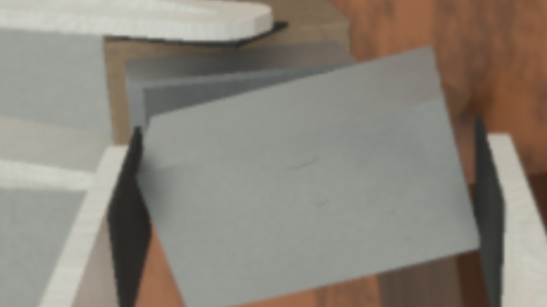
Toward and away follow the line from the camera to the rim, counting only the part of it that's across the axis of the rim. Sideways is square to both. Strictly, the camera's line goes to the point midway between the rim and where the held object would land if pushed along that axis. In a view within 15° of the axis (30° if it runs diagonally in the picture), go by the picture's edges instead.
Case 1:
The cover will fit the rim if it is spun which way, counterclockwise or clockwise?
clockwise
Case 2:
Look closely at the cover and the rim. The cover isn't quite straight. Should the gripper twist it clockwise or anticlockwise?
clockwise
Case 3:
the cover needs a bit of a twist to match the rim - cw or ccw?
cw
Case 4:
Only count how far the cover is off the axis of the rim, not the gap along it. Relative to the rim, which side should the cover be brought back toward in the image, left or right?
Left
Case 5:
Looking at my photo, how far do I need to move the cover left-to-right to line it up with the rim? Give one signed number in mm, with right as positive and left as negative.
-7 mm
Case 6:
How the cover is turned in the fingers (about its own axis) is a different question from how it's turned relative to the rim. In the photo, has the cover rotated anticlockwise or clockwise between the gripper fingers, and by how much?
It has rotated 14° anticlockwise between the fingers.
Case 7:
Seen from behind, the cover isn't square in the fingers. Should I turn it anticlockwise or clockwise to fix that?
clockwise
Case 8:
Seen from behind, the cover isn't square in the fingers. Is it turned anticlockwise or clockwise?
anticlockwise
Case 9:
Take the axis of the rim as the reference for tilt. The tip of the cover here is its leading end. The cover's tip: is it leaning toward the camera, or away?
toward
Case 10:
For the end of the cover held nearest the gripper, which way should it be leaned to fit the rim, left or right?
right
